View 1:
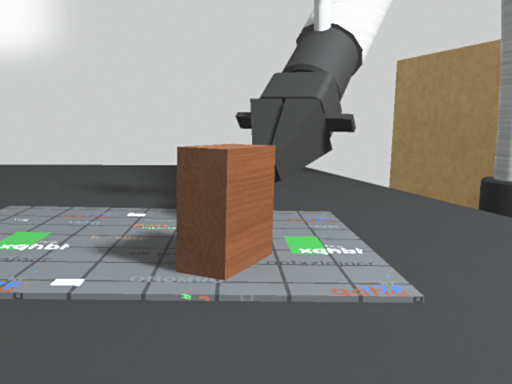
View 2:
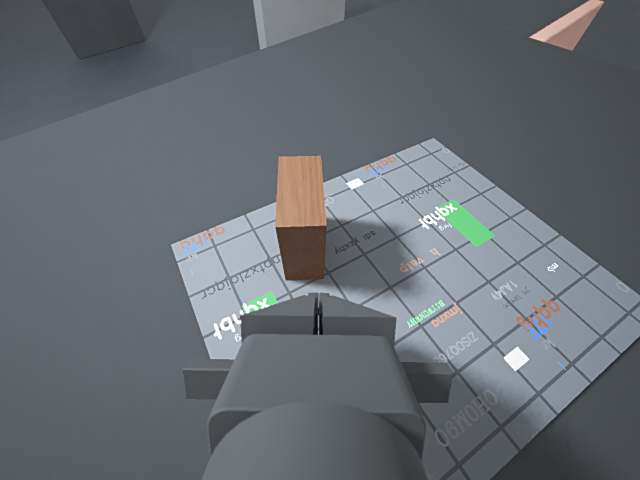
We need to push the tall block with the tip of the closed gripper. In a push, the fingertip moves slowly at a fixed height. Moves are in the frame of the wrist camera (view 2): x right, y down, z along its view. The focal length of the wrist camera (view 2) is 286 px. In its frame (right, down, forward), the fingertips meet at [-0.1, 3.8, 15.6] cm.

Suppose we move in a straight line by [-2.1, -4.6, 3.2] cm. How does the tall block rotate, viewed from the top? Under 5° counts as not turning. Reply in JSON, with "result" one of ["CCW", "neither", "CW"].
{"result": "CW"}
